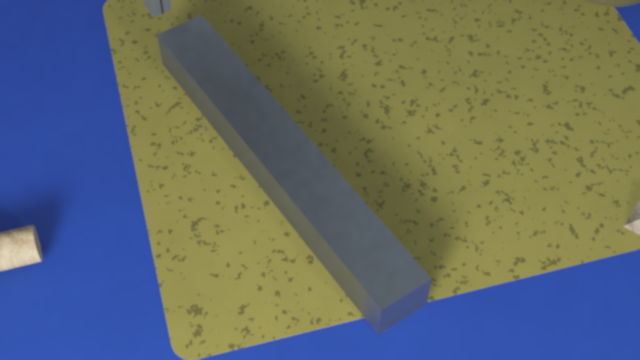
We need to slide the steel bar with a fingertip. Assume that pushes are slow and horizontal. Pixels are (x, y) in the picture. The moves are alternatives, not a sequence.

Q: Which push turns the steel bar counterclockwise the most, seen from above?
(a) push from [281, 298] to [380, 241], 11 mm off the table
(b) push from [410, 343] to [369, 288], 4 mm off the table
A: (a)

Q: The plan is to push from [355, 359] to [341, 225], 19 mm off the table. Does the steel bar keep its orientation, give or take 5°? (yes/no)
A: no

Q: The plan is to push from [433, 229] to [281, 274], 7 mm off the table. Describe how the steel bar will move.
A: It slides, and turns clockwise by about 25° (seen from above).

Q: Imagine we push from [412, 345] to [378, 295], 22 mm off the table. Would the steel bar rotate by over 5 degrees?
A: No.

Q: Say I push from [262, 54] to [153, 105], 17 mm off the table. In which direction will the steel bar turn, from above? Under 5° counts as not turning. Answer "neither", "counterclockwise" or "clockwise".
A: counterclockwise

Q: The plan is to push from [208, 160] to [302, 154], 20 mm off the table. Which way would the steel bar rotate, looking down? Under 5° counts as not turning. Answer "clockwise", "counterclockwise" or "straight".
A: straight

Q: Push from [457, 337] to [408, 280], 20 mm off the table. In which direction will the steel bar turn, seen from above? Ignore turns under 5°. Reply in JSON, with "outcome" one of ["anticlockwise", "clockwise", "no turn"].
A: {"outcome": "no turn"}

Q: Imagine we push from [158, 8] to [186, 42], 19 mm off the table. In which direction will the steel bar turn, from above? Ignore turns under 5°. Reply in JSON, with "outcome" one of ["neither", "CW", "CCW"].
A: {"outcome": "neither"}

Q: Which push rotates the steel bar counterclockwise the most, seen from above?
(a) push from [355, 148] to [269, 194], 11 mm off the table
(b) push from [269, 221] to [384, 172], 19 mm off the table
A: (b)
